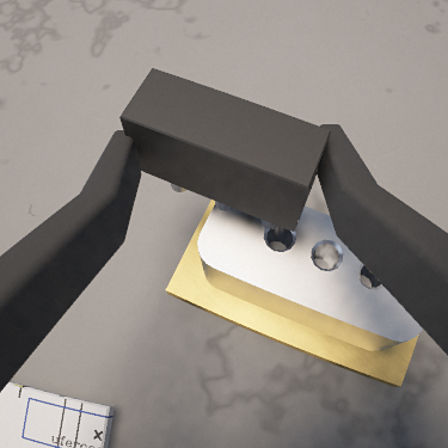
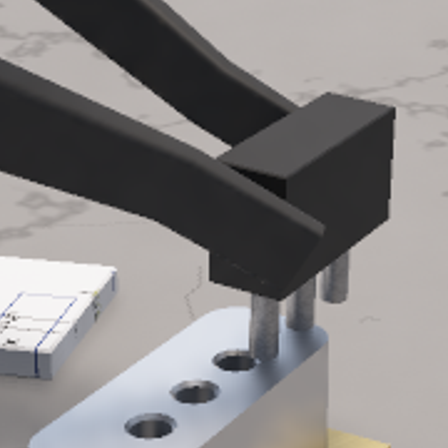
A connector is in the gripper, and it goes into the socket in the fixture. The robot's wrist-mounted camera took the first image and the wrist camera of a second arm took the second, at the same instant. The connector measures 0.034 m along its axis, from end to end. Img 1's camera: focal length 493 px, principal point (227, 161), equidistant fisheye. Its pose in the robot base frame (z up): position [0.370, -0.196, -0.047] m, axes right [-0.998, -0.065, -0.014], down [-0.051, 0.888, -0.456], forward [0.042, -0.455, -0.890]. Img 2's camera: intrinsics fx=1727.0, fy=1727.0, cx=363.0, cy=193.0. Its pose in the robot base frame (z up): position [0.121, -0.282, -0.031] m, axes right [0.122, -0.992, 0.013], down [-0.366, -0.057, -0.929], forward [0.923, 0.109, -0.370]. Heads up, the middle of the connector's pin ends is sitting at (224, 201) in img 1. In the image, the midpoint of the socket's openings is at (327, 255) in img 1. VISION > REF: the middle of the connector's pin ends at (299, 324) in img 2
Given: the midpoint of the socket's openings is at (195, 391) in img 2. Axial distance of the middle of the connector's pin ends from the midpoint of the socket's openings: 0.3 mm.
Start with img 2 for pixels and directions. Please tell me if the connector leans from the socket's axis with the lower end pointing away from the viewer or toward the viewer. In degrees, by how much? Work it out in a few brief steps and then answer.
Lower end at (299, 324)
30 mm back along its center line: (306, 156)
If it were straight, that would be at (299, 154)
The difference has a component of 1.5 px toward the viewer
At about 2.21 px/mm, that's 1.5 / 2.21 = 0.7 mm
Its back end leans asin(0.7 / 30) = 1° that way, so its lower end points away from the viewer
=> Away, 1 deg

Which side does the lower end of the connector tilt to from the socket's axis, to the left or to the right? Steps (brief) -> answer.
Lower end at (299, 324)
30 mm back along its center line: (306, 156)
If it were straight, that would be at (299, 154)
The difference has a component of 6.9 px to the right
At about 6.29 px/mm, that's 6.9 / 6.29 = 1.1 mm
Its back end leans asin(1.1 / 30) = 2° that way, so its lower end points to the left
=> Left

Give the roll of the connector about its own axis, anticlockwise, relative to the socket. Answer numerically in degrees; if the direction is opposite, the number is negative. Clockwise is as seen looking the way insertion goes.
1

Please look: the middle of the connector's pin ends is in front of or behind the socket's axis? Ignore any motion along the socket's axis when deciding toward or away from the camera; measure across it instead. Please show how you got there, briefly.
Img 2: lower end at (299, 324), socket at (195, 391)
Img 1: lower end at (224, 201), socket at (327, 255)
Let g be the gap along the axis, d the offset away from img 2's camera, and s the offset to the right in img 2
s ≈ 16.7 mm
In img 2 it looks 10.4 mm out along the axis: 0.88 g + 0.47 d - 0.02 s = 10.4
In img 1 it looks -2.0 mm out along the axis: 0.33 g - 0.63 d + 0.71 s = -2.0
Solving: g = 0.4 mm, d = 22.2 mm
=> Behind

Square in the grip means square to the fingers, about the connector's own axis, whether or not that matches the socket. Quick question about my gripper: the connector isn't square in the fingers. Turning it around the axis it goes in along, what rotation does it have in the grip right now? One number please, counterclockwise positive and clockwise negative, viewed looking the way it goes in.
-25°

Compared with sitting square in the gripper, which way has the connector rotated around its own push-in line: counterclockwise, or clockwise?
It has rotated clockwise, by 25 degrees.
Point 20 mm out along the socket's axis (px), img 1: (344, 227)
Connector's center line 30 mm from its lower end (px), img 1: (224, 135)
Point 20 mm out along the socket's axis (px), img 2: (192, 272)
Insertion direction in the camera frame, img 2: [-0.01, 0.93, 0.37]
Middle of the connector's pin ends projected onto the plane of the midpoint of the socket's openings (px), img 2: (299, 326)
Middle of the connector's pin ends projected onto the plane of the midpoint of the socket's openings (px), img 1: (224, 202)

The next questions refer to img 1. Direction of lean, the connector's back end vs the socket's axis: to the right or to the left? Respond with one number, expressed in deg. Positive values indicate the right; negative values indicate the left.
0
